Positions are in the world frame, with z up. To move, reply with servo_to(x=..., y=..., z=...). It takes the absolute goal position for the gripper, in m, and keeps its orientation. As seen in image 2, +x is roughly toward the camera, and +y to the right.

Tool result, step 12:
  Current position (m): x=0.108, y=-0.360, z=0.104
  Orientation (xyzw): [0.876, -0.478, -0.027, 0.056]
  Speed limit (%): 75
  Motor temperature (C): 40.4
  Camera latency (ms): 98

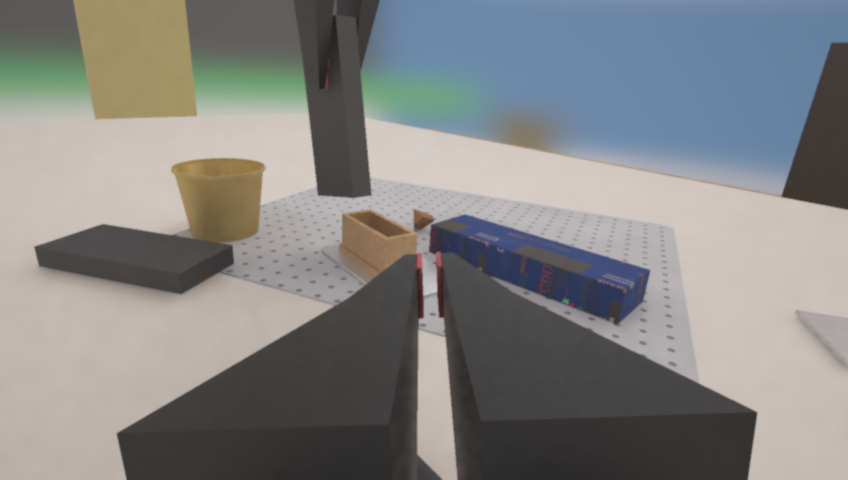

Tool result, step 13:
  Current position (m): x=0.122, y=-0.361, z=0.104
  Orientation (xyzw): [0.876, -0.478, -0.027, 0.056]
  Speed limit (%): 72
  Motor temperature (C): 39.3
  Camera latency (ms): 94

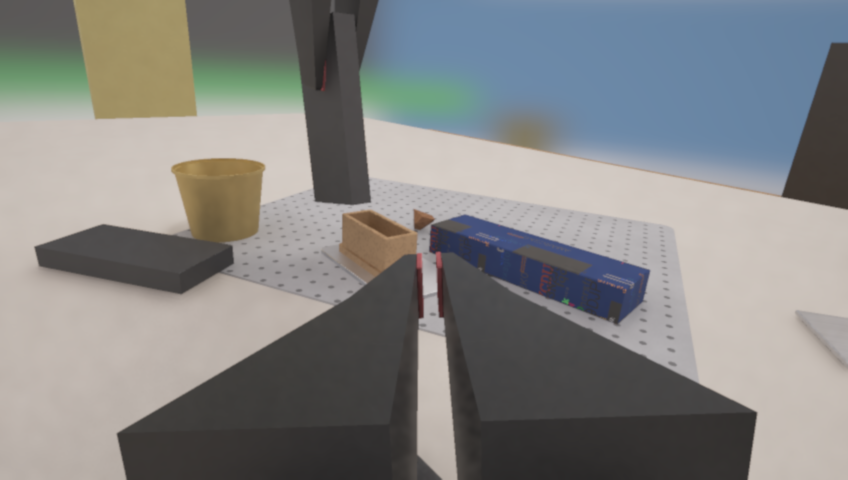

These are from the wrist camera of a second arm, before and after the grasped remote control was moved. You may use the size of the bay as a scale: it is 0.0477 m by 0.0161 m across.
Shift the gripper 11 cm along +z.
servo_to(x=0.122, y=-0.361, z=0.214)
